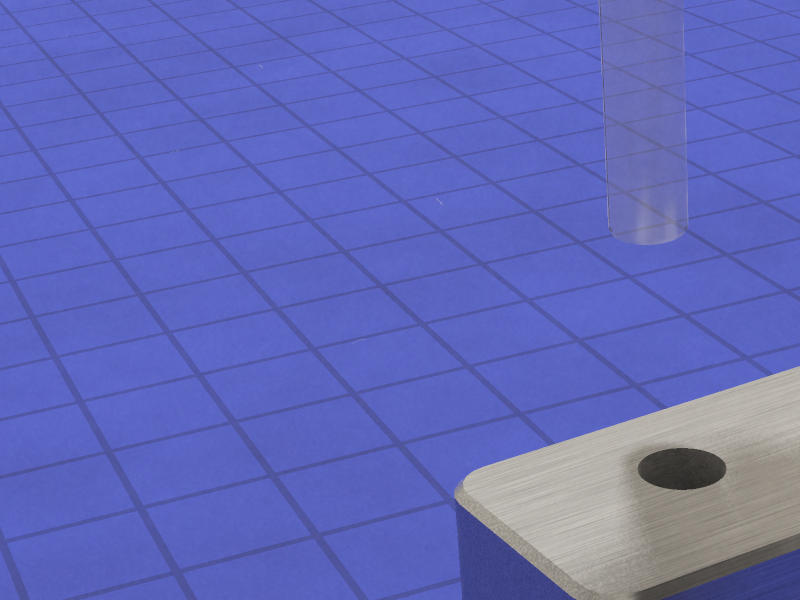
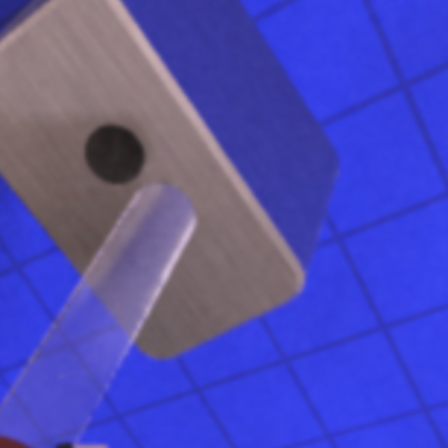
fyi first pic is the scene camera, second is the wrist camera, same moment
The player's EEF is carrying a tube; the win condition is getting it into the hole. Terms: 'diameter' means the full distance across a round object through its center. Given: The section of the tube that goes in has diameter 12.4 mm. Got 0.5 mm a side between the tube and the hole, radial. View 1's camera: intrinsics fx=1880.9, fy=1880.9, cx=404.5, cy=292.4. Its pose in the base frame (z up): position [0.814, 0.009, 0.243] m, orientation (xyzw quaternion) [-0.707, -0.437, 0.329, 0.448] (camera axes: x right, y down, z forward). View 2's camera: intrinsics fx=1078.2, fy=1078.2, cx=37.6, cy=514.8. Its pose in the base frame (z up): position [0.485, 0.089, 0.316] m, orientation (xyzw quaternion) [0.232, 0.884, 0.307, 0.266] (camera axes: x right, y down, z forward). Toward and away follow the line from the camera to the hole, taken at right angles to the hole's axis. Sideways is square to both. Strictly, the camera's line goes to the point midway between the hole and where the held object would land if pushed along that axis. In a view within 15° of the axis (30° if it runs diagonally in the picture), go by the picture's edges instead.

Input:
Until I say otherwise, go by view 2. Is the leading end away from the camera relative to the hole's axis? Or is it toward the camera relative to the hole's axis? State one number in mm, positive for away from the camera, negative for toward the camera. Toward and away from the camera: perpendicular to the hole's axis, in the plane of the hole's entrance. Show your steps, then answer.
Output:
View 2: leading end at (164, 212), hole at (114, 155)
View 1: leading end at (648, 230), hole at (681, 468)
Let g be the gap along the axis, d the offset away from view 2's camera, and s the offset to the right in view 2
s ≈ 14.2 mm
In view 2 it looks 3.3 mm out along the axis: 0.5 g + 0.86 d - 0.05 s = 3.3
In view 1 it looks 36.7 mm out along the axis: 0.88 g - 0.24 d + 0.41 s = 36.7
Solving: g = 31.4 mm, d = -13.6 mm
Final answer: -13.6

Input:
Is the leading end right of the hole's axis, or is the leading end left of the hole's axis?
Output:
right
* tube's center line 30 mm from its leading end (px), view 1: (642, 44)
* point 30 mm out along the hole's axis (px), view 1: (678, 286)
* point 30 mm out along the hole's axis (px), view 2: (70, 223)
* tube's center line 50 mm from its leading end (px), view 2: (74, 365)
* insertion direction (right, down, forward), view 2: [0.33, -0.67, 0.67]
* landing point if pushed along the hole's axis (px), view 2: (202, 138)
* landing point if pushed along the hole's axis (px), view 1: (653, 412)
